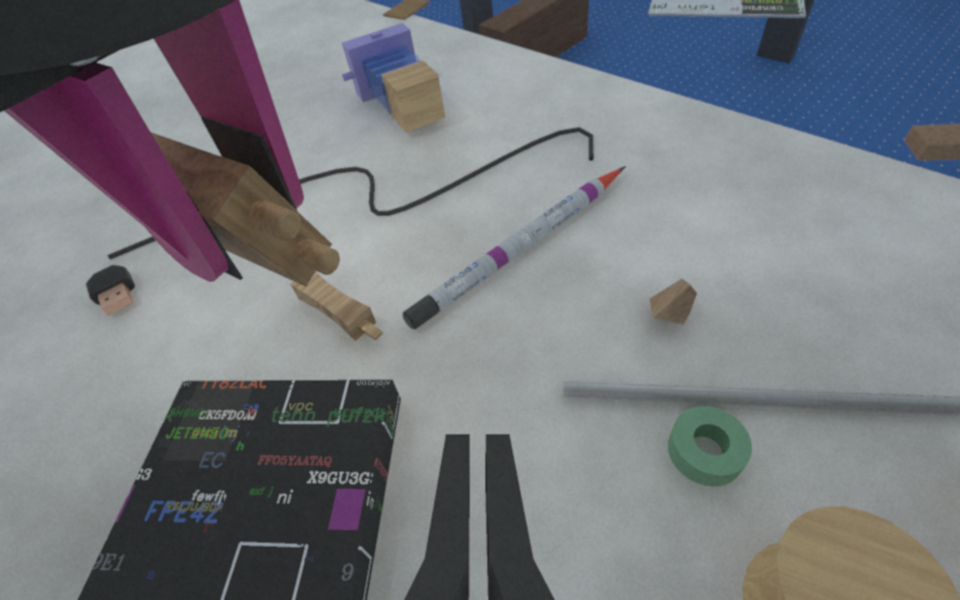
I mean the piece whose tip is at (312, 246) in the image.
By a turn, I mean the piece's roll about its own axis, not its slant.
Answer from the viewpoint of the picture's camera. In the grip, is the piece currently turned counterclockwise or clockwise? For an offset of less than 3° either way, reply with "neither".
Counterclockwise
